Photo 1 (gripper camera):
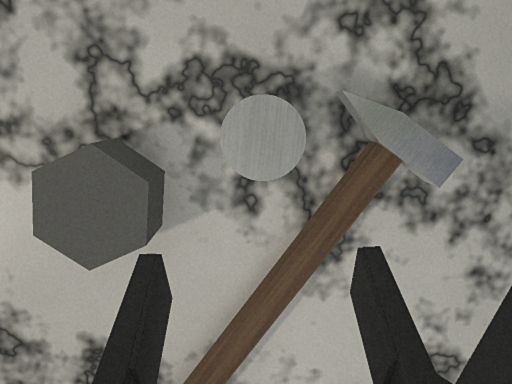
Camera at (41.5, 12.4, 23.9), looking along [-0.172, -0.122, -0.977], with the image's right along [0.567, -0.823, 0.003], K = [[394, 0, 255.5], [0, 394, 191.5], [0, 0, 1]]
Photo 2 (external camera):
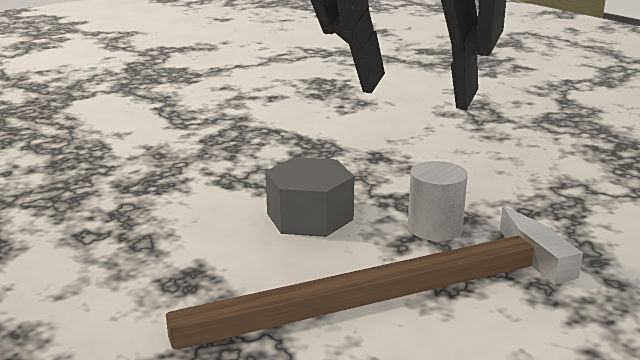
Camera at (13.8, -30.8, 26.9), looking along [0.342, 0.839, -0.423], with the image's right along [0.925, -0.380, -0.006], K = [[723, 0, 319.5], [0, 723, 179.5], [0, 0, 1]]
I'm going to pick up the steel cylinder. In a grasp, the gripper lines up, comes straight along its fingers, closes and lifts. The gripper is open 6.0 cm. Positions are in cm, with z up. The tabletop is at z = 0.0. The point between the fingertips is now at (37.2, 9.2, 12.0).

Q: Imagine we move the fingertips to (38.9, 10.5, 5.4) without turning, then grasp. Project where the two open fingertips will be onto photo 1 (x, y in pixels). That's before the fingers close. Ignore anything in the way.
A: (192, 176) and (319, 172)

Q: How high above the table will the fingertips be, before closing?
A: 5.4 cm

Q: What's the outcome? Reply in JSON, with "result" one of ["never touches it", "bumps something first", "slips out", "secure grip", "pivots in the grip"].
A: {"result": "never touches it"}

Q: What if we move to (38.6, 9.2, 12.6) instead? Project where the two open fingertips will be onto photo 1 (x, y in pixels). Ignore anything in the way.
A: (187, 249) and (386, 243)

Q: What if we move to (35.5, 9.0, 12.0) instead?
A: (148, 319) and (329, 313)
